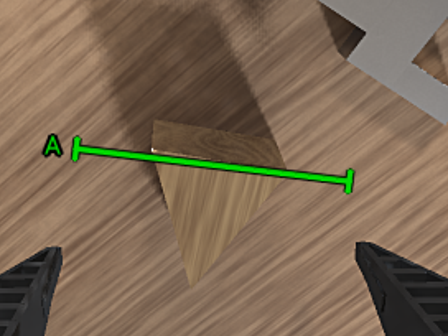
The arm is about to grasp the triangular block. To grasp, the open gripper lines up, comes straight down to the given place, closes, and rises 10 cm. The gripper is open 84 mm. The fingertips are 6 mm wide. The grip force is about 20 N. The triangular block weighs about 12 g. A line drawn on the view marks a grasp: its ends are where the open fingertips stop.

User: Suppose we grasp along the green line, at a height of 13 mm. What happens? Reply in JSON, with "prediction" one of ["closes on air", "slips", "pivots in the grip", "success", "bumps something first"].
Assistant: {"prediction": "success"}
